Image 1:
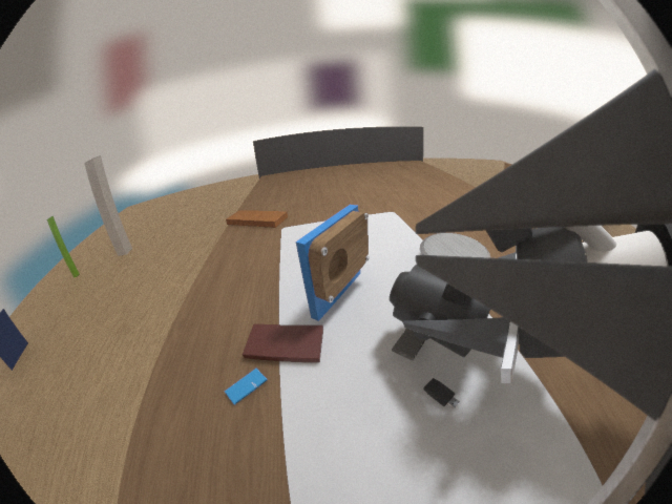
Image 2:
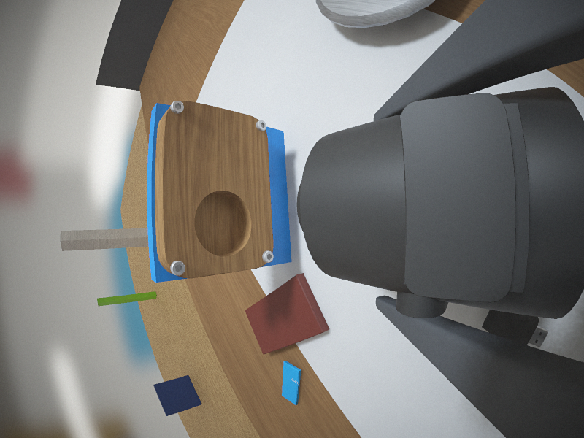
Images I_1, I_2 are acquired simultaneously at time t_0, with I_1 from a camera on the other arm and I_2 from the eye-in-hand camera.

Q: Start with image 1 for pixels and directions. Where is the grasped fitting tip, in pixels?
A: [396, 286]
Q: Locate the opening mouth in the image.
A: [338, 265]
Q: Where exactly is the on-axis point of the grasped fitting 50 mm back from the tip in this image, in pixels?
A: [451, 311]
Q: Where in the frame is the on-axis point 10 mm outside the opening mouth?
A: [348, 268]
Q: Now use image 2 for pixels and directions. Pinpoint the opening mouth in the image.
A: [224, 223]
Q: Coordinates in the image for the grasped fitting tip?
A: [320, 205]
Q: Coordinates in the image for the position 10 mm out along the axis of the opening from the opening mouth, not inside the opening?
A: [235, 222]
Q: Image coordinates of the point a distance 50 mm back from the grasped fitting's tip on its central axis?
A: [473, 202]
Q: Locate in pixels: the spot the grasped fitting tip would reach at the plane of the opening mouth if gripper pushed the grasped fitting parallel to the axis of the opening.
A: [235, 217]
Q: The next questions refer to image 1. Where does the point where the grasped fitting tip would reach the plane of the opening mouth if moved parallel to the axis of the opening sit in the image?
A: [340, 270]
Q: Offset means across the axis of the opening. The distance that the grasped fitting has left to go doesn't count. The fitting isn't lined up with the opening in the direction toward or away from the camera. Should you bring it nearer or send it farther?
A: Nearer
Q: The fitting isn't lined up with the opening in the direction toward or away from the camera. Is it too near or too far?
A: Too far
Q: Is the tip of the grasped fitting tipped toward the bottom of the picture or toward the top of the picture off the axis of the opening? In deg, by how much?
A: up, 8°
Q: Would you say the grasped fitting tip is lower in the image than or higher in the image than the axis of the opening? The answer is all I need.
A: lower
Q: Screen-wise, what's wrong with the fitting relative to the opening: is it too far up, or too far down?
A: It's too far down on the screen.
